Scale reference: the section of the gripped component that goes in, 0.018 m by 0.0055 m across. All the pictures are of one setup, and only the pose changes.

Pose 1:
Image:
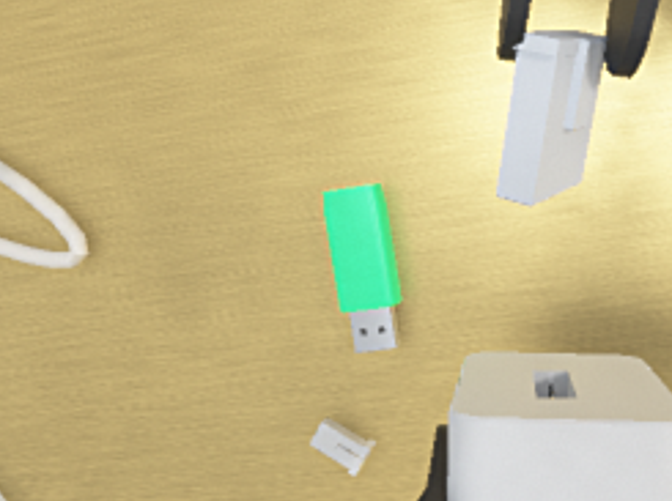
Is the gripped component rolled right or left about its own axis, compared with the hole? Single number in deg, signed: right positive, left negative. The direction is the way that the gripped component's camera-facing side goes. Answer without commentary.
-25
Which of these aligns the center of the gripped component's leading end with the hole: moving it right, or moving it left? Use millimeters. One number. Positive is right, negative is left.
3

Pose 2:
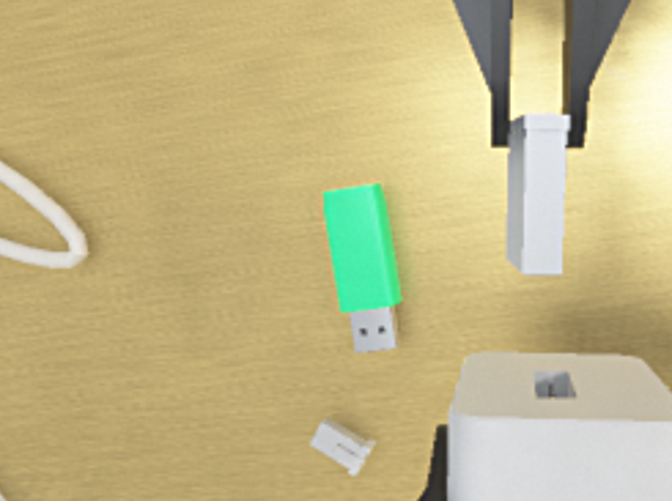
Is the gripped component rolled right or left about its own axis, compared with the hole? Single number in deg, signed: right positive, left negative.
8
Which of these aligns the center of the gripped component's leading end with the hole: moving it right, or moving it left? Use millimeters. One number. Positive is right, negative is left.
4

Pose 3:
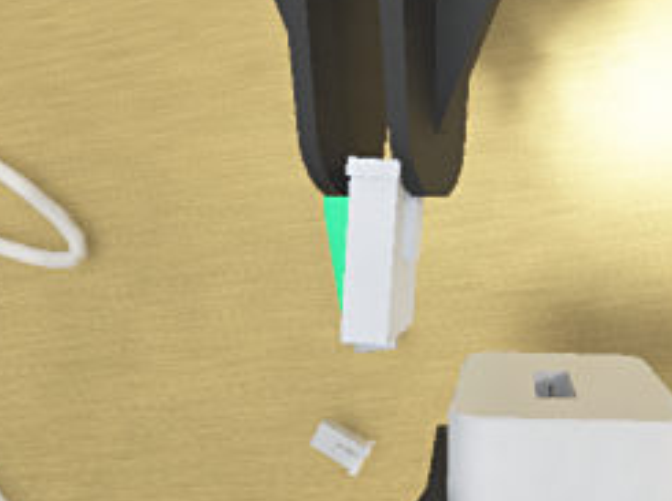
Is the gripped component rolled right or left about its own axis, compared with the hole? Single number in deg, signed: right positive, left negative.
-3
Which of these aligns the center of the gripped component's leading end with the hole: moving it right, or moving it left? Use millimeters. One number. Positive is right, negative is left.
24

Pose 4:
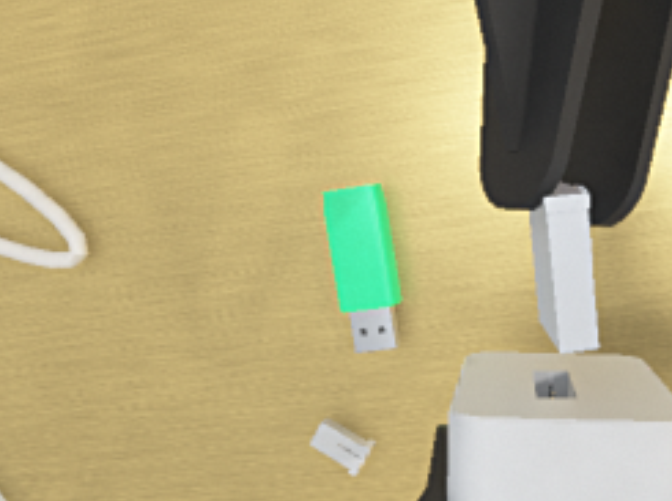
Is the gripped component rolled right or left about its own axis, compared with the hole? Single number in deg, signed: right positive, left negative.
7
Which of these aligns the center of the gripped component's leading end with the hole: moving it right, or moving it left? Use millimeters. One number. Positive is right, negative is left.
-2

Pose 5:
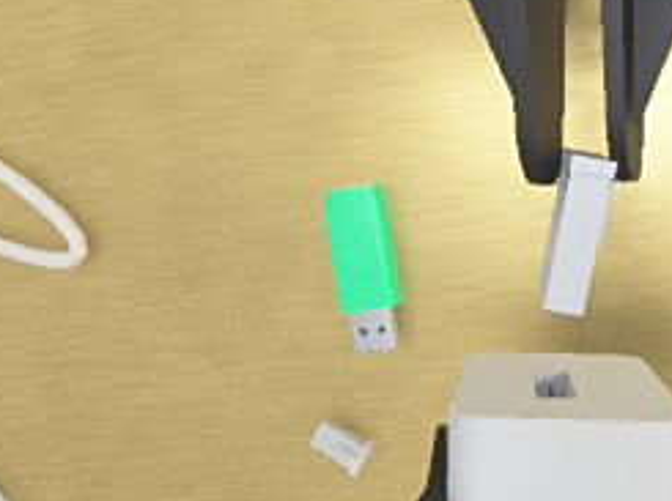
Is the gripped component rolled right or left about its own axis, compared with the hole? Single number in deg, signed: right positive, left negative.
1
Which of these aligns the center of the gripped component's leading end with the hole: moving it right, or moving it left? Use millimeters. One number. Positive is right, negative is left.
0

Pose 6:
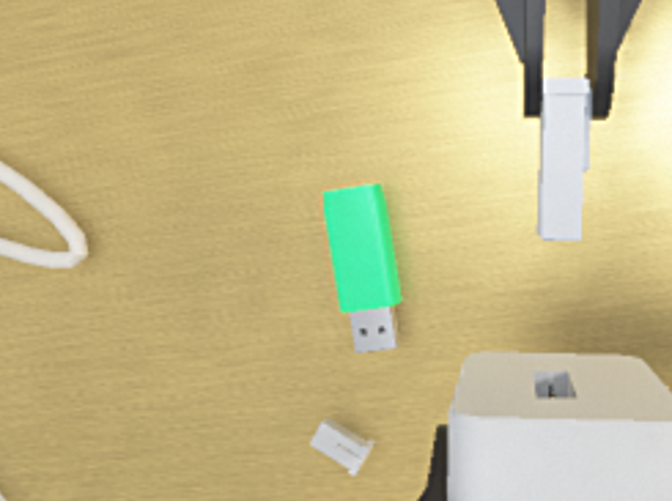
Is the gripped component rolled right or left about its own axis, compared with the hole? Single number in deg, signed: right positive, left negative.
0
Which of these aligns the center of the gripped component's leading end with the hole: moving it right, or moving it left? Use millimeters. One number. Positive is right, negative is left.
0

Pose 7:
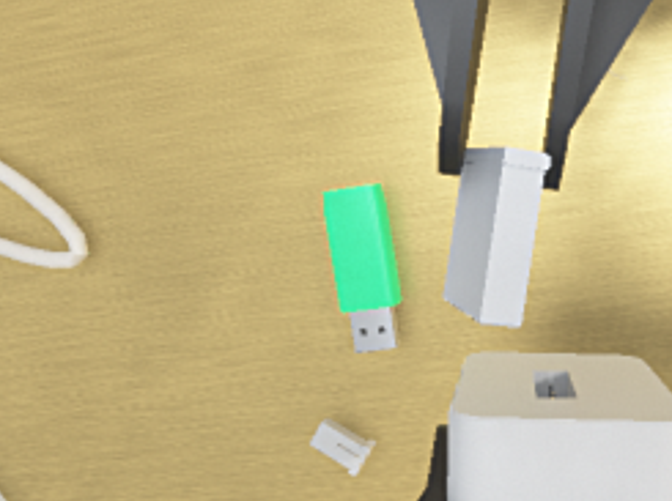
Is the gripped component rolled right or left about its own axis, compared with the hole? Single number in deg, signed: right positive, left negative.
20
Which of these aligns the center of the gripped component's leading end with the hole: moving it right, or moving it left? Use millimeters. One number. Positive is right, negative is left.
11

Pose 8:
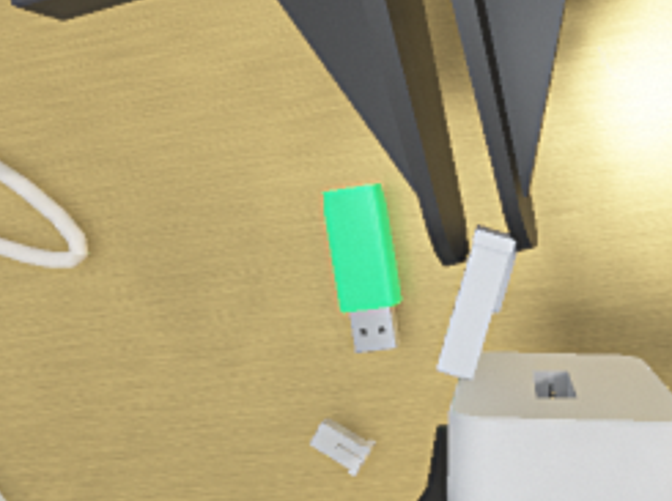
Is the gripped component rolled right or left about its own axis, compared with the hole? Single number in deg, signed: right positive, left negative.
2
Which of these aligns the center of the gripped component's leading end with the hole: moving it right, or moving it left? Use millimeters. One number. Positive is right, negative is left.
15
